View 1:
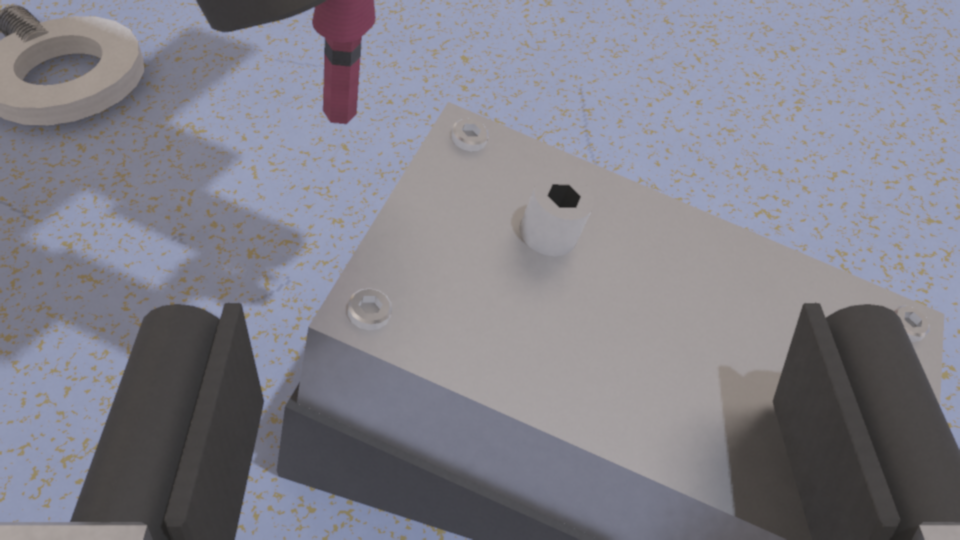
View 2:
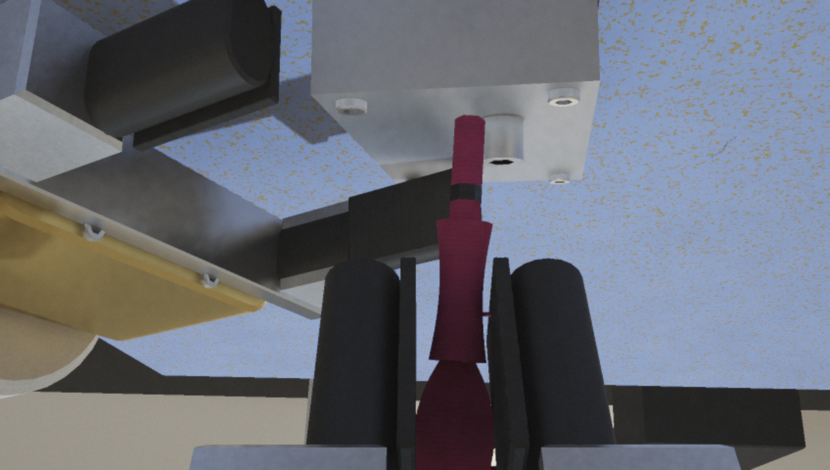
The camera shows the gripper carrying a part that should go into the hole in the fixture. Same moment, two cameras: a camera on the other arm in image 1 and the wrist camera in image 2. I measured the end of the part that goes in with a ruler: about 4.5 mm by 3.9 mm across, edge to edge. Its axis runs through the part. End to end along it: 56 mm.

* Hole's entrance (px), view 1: [564, 196]
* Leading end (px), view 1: [339, 113]
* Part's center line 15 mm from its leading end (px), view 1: [343, 24]
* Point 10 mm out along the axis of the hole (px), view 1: [587, 142]
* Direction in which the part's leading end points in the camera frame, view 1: [-0.15, 0.59, 0.80]
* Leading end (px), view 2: [470, 119]
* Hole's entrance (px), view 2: [501, 162]
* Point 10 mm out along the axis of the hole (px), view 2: [502, 216]
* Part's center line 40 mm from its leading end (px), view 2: [455, 397]
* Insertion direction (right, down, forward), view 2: [0.00, -0.99, 0.14]
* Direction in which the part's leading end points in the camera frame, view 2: [0.06, -0.98, 0.18]
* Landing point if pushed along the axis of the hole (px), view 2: [470, 117]
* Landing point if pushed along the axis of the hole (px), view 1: [339, 115]
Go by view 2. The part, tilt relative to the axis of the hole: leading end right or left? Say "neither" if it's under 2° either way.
Right
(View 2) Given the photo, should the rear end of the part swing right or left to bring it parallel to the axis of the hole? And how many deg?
Right, 3°
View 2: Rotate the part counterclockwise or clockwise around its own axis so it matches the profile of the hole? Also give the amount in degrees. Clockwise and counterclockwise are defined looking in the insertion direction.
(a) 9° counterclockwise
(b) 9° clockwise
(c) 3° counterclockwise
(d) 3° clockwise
a
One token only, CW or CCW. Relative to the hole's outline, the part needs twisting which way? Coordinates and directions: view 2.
CCW
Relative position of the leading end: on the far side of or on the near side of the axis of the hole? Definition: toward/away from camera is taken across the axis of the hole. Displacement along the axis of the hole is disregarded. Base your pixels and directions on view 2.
Near side
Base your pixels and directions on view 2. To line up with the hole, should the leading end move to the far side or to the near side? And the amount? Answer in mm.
Far side, 31.1 mm
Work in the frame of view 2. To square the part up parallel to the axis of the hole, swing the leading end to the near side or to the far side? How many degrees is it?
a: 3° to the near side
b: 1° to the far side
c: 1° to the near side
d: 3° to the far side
a
